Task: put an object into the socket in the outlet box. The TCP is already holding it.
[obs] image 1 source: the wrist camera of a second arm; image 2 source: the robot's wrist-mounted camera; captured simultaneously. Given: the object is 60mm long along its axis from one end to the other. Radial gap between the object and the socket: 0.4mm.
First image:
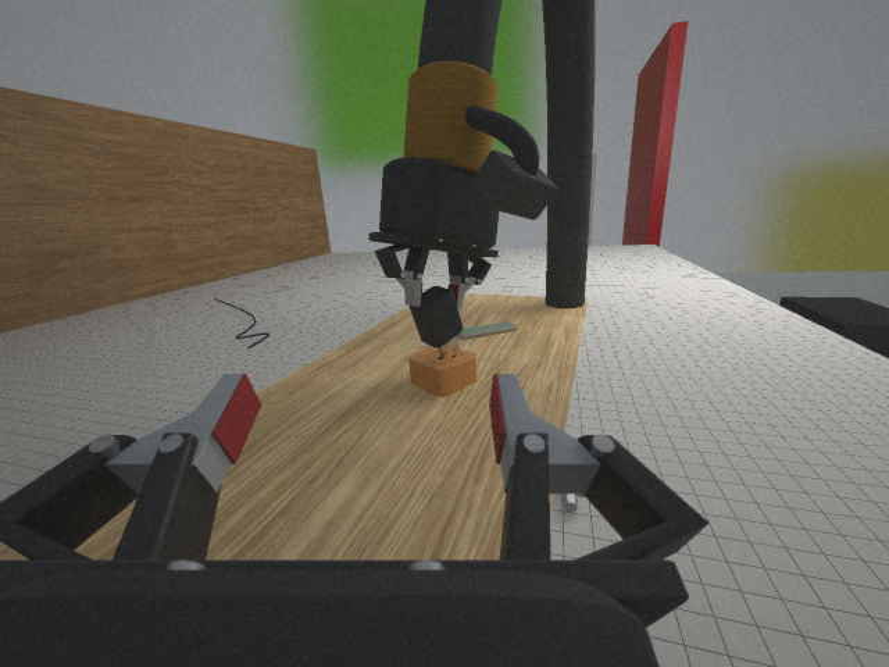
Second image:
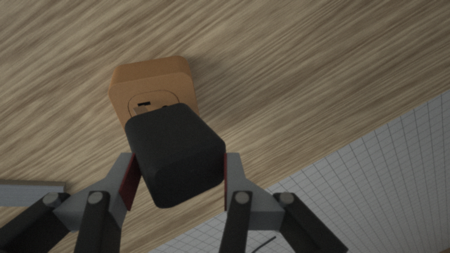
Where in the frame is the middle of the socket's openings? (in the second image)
(156, 111)
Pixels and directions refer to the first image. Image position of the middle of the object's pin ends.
(448, 352)
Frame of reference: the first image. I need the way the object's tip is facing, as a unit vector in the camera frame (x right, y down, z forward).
[0.26, 0.80, 0.54]
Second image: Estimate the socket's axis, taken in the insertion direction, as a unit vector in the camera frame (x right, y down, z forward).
[-0.23, -0.60, 0.77]
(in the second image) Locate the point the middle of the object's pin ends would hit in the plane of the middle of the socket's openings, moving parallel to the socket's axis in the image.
(150, 111)
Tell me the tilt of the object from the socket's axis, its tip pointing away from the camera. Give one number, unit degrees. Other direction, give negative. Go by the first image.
+15
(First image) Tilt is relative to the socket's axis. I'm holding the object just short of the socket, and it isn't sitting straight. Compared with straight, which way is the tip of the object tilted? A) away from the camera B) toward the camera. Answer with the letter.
A
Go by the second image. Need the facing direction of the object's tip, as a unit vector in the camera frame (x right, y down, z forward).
[-0.52, -0.47, 0.72]
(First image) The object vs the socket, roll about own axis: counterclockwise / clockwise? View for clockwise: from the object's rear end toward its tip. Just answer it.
clockwise
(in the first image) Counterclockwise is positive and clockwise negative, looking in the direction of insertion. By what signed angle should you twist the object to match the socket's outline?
+4°
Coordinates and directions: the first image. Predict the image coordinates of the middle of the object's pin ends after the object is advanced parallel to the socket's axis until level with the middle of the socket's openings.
(448, 355)
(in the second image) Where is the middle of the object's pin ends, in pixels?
(149, 114)
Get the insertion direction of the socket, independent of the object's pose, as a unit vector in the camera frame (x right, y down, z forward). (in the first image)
[0.06, 0.94, 0.32]
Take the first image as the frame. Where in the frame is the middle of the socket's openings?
(445, 356)
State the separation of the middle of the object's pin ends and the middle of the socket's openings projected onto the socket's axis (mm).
3 mm
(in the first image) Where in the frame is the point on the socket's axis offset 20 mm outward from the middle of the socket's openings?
(443, 335)
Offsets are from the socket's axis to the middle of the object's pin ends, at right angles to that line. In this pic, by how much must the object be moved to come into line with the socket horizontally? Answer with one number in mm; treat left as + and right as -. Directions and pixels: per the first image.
+3 mm
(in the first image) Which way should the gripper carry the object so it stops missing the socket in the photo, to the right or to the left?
It should carry it to the left.
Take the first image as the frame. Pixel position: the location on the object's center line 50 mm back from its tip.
(433, 306)
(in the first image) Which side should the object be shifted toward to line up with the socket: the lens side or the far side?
the lens side
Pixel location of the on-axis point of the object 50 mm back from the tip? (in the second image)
(184, 163)
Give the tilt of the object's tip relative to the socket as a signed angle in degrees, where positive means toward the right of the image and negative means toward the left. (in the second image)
-17°
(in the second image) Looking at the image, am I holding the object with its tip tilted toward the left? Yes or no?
Yes
